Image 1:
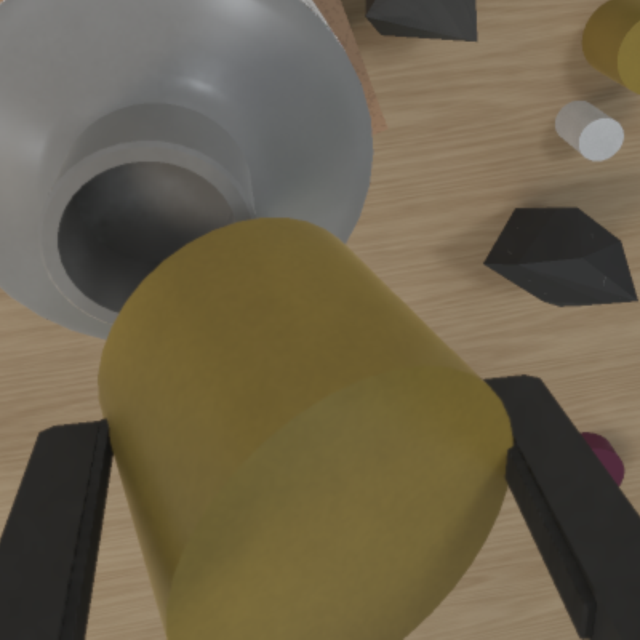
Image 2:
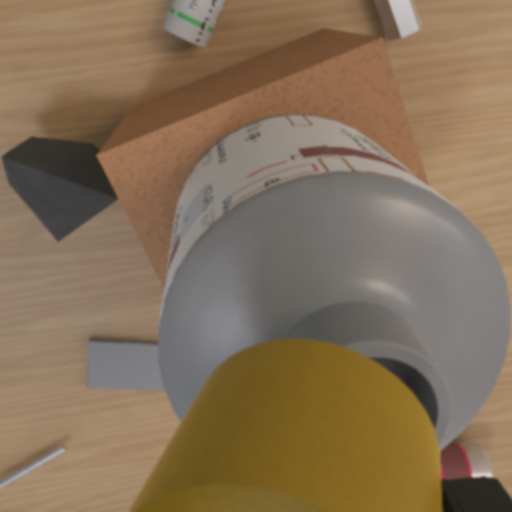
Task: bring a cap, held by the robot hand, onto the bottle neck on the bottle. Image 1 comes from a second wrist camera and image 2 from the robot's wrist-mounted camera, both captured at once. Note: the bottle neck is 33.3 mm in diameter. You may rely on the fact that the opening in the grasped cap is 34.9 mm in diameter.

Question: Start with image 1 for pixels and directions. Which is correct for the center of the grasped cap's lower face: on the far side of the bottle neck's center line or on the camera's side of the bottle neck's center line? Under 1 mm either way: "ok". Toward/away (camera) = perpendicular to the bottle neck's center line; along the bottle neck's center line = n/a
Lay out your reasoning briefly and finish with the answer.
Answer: Image 1: leading end at (242, 347), bottle neck at (149, 242)
Image 2: leading end at (310, 448), bottle neck at (367, 420)
Let g be the gap along the axis, d the offset away from image 1's camera, and s the offset to the right in image 1
s ≈ 13.9 mm
In image 1 it looks 12.4 mm out along the axis: 0.54 g + 0.84 d - 0.1 s = 12.4
In image 2 it looks 0.9 mm out along the axis: 0.65 g - 0.69 d - 0.32 s = 0.9
Solving: g = 15.2 mm, d = 6.6 mm
Final answer: Far side
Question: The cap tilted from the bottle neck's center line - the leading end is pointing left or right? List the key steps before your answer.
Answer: Leading end at (242, 347)
30 mm back along its center line: (359, 539)
If it were straight, that would be at (258, 567)
The difference has a component of 102.7 px right
At about 10.19 px/mm, that's 102.7 / 10.19 = 10.1 mm
Its back end leans asin(10.1 / 30) = 20° that way, so its leading end points left
Final answer: Left
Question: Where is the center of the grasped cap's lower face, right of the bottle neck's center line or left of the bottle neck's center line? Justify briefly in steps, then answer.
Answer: Leading end at (242, 347), bottle neck at (149, 242)
Gap along the axis ≈ 15.3 mm
Pushed straight on, it lands at (238, 279)
Its miss has a component of 90.1 px right
Scale that way ≈ 6.48 px/mm
Offset = 90.1 / 6.48 = 13.9 mm
Final answer: Right
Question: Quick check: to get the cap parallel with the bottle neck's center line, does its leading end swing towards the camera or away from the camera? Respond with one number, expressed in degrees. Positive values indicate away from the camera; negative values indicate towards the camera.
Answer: -1
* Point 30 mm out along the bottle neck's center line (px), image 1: (127, 391)
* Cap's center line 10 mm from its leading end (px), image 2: (298, 495)
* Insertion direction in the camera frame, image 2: [-0.09, -0.31, 0.95]
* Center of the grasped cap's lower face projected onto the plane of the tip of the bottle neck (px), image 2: (296, 390)
